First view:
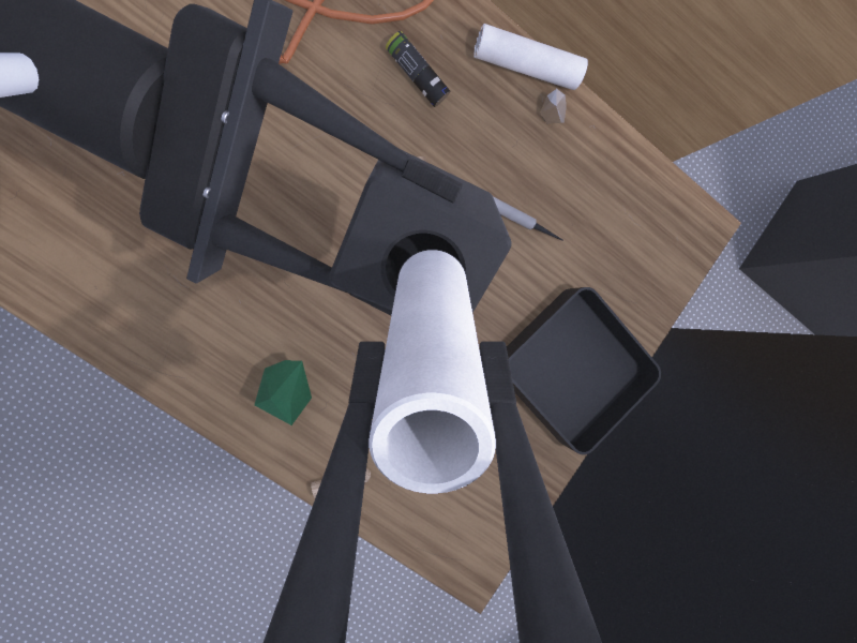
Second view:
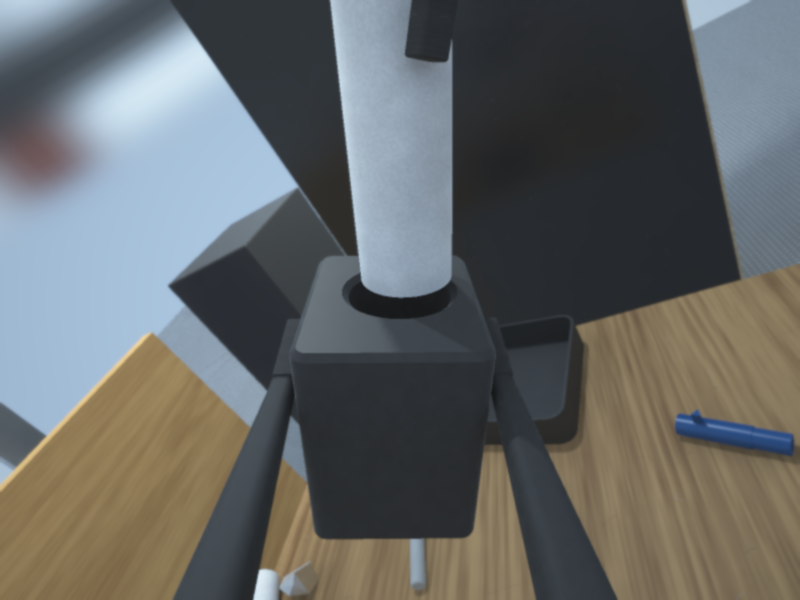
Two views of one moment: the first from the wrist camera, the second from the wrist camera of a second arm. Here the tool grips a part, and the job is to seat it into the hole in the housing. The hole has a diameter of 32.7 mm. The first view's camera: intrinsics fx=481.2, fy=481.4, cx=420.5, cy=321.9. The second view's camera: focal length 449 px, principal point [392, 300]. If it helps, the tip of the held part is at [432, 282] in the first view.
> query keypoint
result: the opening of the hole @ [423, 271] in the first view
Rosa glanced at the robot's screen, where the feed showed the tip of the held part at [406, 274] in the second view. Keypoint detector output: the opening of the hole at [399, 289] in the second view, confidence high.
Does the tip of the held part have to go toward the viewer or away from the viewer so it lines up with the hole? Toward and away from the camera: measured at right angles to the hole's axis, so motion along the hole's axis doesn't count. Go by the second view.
toward

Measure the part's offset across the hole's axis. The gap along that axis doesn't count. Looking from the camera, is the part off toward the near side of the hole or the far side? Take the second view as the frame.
Far side

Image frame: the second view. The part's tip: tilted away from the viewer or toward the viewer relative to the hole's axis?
away

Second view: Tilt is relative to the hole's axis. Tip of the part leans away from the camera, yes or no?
Yes

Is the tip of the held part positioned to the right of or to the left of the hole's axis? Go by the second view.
right

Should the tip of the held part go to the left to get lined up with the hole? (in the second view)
yes
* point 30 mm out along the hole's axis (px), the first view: [421, 302]
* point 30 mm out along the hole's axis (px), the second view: [399, 196]
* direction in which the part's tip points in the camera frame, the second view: [0.06, 0.86, 0.50]
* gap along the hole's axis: 2.5 mm
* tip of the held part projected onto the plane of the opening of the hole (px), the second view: [406, 281]
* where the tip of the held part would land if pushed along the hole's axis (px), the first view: [432, 280]

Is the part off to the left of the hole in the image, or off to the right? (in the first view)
It's off to the right.

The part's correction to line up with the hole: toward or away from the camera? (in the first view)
Toward
